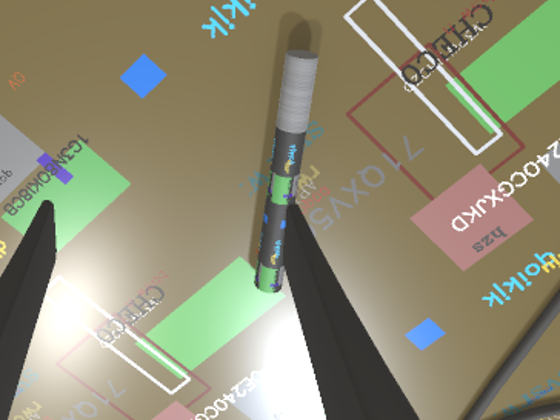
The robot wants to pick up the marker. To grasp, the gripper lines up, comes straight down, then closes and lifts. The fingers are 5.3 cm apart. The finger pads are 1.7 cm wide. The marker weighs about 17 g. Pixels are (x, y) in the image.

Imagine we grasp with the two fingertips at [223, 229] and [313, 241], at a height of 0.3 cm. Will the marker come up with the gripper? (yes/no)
yes
